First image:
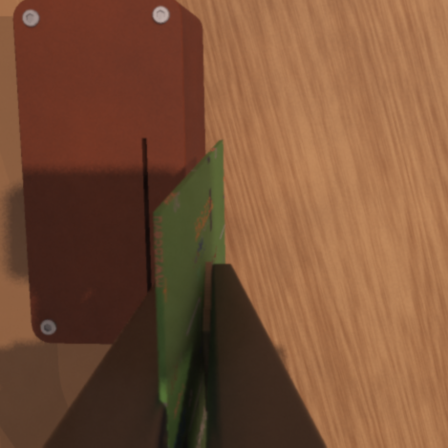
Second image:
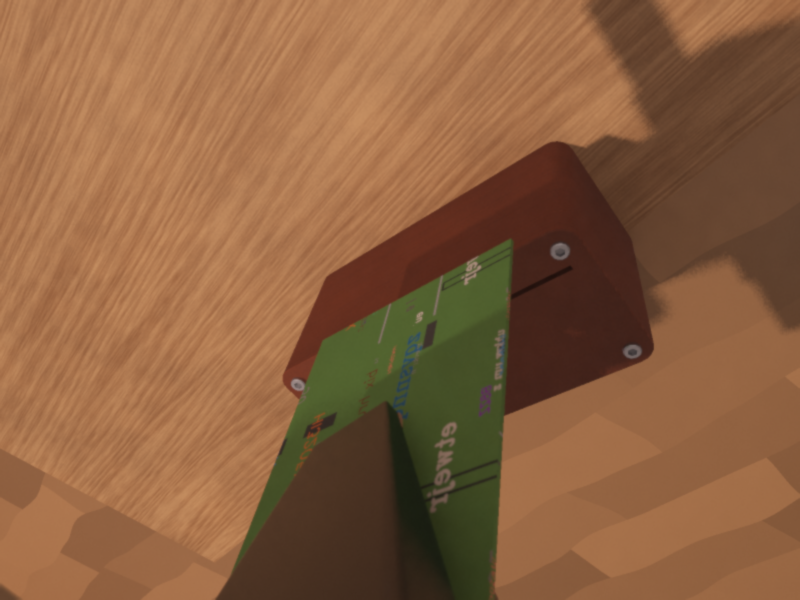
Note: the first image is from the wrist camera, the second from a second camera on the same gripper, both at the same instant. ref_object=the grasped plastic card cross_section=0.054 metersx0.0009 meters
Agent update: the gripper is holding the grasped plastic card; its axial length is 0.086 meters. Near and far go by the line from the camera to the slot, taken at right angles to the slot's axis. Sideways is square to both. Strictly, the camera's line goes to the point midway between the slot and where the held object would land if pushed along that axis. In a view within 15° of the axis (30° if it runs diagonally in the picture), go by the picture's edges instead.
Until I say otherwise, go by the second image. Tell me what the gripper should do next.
Shift the grasped plastic card 16.8 mm right and 15.7 mm farther from the camera. Then slide it straight in.
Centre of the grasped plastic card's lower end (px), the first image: [223, 246]
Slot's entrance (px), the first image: [147, 233]
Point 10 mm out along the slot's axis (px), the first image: [140, 243]
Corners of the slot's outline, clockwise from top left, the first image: [141, 141], [146, 141], [153, 323], [148, 323]
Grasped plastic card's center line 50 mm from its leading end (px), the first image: [200, 321]
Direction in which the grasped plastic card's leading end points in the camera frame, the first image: [0.07, -0.13, 0.99]
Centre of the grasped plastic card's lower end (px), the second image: [410, 294]
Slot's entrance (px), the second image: [477, 313]
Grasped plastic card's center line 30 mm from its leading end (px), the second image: [386, 387]
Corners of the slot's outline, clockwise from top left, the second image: [397, 350], [566, 266], [569, 271], [400, 353]
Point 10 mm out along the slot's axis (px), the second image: [474, 338]
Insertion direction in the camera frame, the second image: [0.16, -0.60, 0.79]
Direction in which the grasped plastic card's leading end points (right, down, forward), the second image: [0.16, -0.60, 0.79]
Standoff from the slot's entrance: 17.6 mm
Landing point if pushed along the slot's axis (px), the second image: [421, 252]
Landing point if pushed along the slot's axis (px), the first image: [228, 229]
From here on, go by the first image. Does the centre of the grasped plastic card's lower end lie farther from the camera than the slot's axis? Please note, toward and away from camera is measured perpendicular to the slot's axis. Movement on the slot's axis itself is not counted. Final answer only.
No
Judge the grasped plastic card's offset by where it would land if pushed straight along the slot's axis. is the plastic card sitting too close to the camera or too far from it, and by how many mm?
too close to the camera, 12.7 mm
